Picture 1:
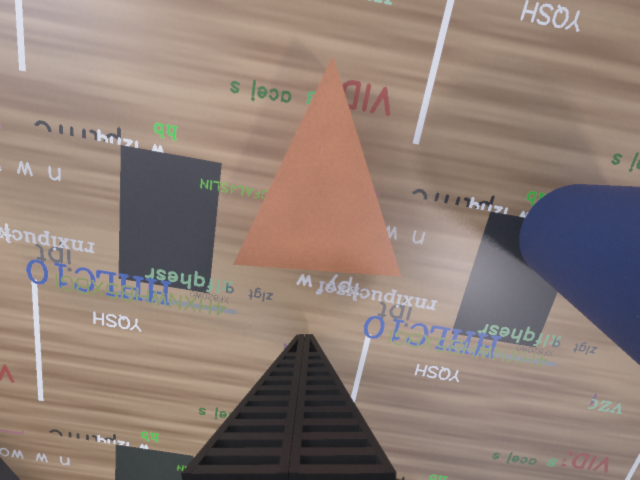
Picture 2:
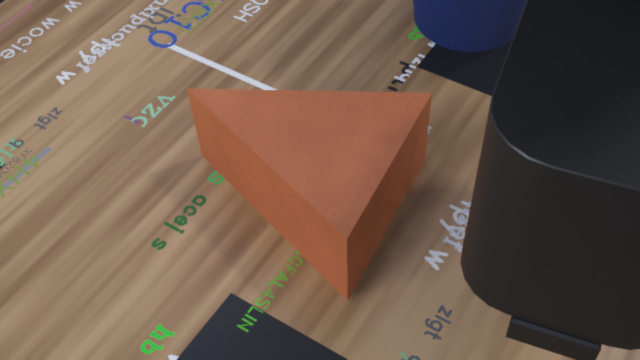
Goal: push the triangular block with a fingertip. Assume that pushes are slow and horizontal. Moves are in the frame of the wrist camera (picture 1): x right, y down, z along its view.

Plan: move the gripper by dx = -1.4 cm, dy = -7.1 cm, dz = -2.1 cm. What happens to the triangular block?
It slides, and turns clockwise by about 30° (seen from above).

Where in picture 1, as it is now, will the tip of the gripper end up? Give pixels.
(269, 188)
